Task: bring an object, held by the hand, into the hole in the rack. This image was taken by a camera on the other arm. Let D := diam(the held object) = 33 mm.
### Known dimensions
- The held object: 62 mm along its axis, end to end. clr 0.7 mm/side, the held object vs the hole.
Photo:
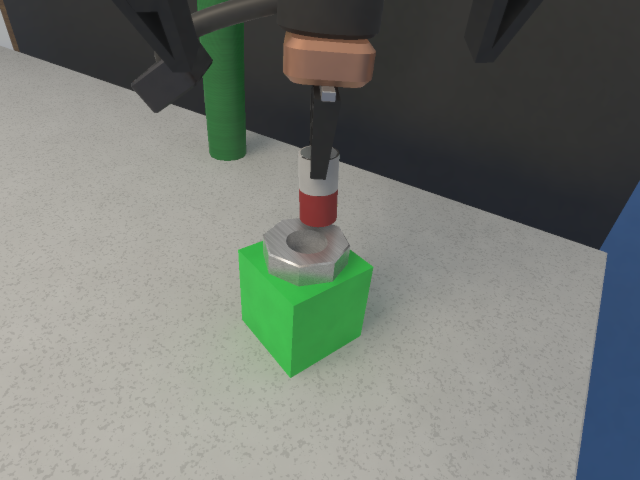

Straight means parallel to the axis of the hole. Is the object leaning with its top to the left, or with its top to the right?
Top to the left
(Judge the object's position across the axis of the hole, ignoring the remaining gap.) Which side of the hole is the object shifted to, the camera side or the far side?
The far side, 31.7 mm.
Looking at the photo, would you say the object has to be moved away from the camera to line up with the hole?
No
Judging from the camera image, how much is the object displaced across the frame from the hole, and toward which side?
8.1 mm toward the right
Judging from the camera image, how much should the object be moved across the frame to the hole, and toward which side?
8.1 mm toward the left
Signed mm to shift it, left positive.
8.1 mm
